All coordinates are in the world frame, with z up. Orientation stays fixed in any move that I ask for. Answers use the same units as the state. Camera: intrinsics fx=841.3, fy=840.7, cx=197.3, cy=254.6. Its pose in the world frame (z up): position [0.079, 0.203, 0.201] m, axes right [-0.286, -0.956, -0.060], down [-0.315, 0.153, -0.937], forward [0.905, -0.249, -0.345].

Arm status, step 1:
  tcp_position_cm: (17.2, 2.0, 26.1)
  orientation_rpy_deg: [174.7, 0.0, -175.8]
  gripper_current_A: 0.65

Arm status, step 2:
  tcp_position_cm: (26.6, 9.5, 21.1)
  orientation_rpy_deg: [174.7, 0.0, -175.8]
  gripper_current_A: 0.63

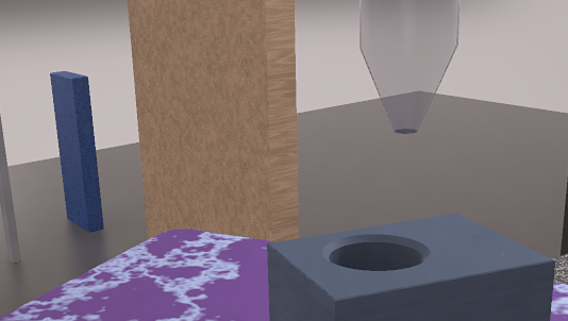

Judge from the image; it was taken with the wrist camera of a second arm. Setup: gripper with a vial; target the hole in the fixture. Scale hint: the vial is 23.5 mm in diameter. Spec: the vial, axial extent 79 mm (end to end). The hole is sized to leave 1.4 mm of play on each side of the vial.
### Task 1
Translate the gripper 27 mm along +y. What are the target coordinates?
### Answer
(26.6, 12.2, 21.1)
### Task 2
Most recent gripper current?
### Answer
0.63 A
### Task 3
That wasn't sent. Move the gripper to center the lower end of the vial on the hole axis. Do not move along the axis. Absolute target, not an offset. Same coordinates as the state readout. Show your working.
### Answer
Now at (26.6, 9.5, 21.1)
Move by (1.3, 0.1, 0.0)
x: 26.6 + 1.3 = 27.9
y: 9.5 + 0.1 = 9.6
z: 21.1 + 0.0 = 21.1
So: (27.9, 9.6, 21.1)
